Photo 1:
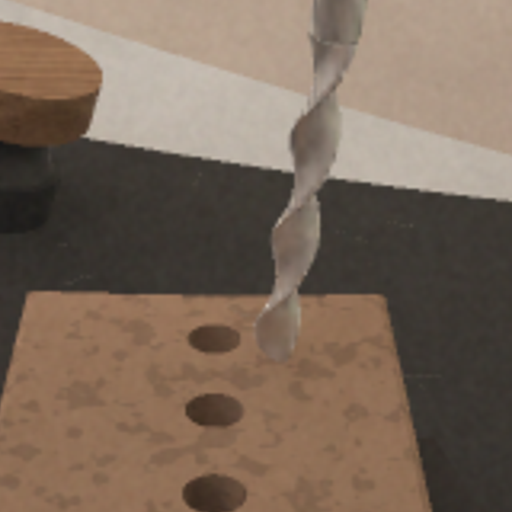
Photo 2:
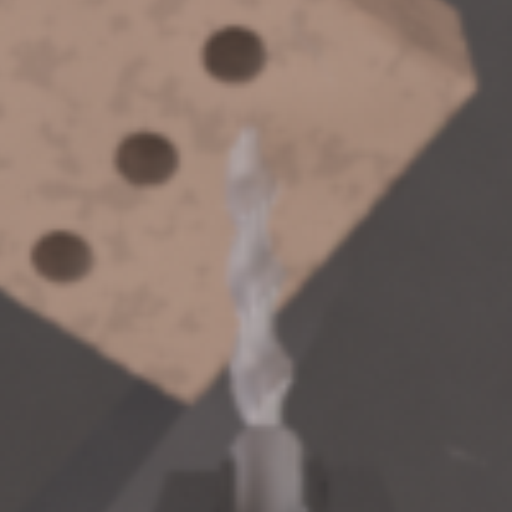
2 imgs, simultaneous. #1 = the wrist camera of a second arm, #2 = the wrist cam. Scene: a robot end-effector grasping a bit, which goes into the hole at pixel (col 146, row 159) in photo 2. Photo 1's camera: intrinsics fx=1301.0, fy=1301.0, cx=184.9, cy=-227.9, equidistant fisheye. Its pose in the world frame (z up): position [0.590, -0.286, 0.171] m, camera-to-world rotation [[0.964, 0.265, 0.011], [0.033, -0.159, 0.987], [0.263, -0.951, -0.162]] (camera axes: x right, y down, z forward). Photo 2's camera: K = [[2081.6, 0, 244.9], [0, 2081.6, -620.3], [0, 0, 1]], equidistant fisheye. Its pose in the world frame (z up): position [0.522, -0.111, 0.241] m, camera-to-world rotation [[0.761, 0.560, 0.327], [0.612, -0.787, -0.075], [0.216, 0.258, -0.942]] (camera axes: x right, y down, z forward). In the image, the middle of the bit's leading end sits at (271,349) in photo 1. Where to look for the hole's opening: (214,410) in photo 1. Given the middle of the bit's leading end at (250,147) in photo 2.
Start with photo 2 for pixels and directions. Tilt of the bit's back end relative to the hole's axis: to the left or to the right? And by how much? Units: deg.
1 degree right
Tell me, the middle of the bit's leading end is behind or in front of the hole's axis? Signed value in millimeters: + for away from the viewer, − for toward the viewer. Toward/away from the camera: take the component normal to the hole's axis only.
-2.7
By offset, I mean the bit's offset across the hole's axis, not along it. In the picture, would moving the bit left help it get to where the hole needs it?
Yes
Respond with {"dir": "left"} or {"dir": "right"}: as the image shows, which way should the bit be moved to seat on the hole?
{"dir": "left"}
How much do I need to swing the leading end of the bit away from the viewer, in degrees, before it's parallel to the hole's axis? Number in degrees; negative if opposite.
10
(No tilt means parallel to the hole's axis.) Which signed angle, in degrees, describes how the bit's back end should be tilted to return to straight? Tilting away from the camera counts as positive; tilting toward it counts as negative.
-10°
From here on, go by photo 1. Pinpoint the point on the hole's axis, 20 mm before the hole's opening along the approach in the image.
(217,235)
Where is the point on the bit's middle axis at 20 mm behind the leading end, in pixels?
(304,190)
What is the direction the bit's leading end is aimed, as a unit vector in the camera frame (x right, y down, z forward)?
[-0.12, 0.95, 0.28]
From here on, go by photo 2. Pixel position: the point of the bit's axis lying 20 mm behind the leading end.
(258,296)
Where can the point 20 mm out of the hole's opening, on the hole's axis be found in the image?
(138,274)
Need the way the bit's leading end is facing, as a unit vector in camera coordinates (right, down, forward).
[-0.03, -0.27, 0.96]
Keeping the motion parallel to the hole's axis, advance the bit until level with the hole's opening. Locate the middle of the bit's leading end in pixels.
(249,135)
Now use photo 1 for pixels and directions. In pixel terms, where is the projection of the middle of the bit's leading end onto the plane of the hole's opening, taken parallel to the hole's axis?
(271,367)
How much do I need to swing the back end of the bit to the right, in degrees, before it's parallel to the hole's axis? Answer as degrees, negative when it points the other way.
-7
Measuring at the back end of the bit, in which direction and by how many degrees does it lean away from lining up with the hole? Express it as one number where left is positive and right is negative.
-7°
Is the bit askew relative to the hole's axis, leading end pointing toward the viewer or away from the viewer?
Away
